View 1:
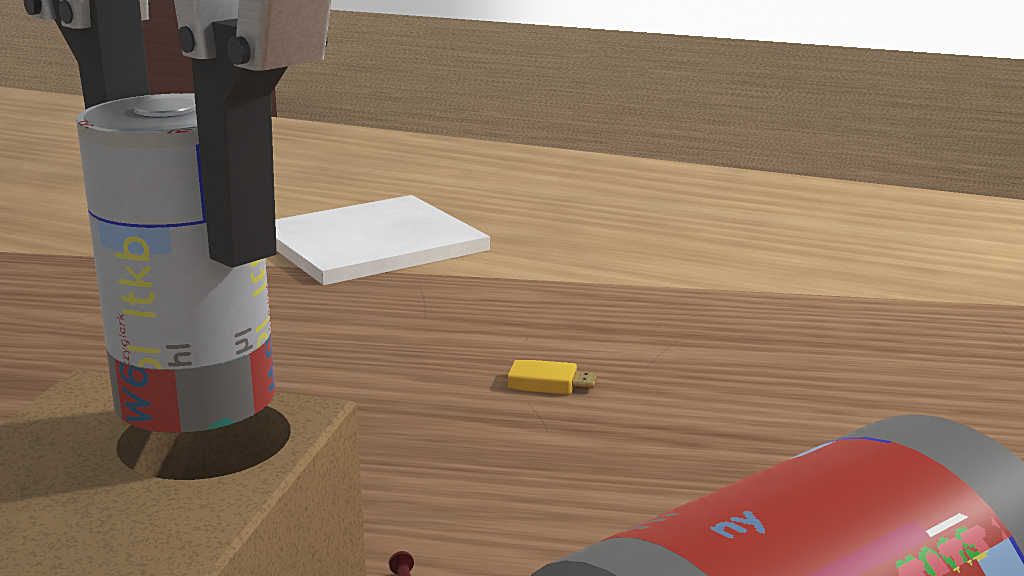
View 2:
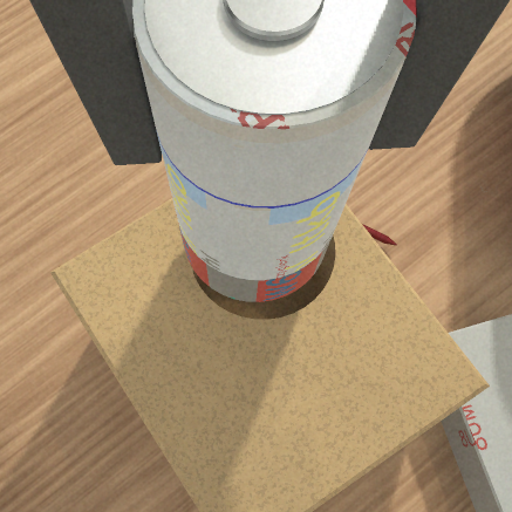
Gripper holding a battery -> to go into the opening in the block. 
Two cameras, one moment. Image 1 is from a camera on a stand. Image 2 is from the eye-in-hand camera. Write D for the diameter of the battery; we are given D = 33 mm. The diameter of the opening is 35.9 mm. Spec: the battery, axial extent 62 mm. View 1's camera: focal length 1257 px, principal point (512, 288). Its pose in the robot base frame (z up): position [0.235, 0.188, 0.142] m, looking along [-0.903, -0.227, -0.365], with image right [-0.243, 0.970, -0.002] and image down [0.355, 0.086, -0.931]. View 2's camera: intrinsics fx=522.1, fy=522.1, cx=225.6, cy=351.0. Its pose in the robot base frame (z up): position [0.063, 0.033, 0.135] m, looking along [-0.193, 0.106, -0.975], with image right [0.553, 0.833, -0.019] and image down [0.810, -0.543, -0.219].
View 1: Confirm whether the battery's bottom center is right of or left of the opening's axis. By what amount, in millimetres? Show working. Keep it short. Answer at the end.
Bottom at (195, 396), opening at (204, 437)
Gap along the axis ≈ 8.7 mm
Pushed straight in, it lands at (199, 433)
Its miss has a component of 4.7 px left
Scale that way ≈ 4.88 px/mm
Offset = 4.7 / 4.88 = 1.0 mm
Answer: 1.0 mm left

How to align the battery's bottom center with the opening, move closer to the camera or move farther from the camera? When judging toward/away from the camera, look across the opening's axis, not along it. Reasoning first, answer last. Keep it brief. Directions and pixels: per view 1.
View 1: bottom at (195, 396), opening at (204, 437)
View 2: bottom at (255, 233), opening at (262, 249)
Let g be the gap along the axis, d the offset away from view 1's camera, and s the offset to the right in view 1
s ≈ -1.0 mm
In view 1 it looks 8.5 mm out along the axis: 0.89 g + 0.46 d = 8.5
In view 2 it looks -2.0 mm across the axis (right is positive): -0.94 d + 0.34 s = -2.0
Solving: g = 8.6 mm, d = 1.8 mm
Answer: closer

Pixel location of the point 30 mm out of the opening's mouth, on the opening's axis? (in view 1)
(191, 305)

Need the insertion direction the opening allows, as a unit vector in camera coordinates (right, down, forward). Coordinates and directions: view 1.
[0.00, 0.93, 0.37]

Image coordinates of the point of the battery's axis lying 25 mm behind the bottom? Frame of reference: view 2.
(259, 173)

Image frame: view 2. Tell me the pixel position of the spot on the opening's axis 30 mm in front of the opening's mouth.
(269, 183)

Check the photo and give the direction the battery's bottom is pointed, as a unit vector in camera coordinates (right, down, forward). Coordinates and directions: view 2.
[0.02, 0.22, 0.98]

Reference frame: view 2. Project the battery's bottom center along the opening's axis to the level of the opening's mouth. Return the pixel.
(253, 249)
